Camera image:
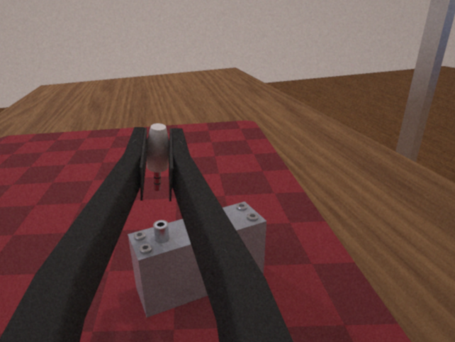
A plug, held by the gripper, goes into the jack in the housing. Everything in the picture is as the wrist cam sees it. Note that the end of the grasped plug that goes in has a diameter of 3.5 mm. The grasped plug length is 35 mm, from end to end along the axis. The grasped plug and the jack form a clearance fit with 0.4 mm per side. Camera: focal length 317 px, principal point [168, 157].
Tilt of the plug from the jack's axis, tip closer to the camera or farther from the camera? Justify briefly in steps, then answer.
Tip at [157, 189]
30 mm back along its center line: [158, 136]
If it were straight, that would be at [151, 133]
The difference has a component of 3.0 px closer to the camera
At about 0.74 px/mm, that's 3.0 / 0.74 = 4.1 mm
Its top leans asin(4.1 / 30) = 8° that way, so its tip points farther from the camera
Answer: Farther
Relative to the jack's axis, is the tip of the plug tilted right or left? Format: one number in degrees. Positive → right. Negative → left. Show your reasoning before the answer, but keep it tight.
Tip at [157, 189]
30 mm back along its center line: [158, 136]
If it were straight, that would be at [151, 133]
The difference has a component of 6.6 px right
At about 2.19 px/mm, that's 6.6 / 2.19 = 3.0 mm
Its top leans asin(3.0 / 30) = 6° that way, so its tip points left
Answer: -6
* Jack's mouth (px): [160, 224]
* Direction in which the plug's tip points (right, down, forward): [-0.04, 0.85, 0.52]
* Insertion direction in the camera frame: [0.08, 0.91, 0.41]
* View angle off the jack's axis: 54°
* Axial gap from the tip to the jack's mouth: 21.1 mm
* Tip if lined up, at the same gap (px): [157, 189]
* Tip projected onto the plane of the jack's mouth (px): [160, 224]
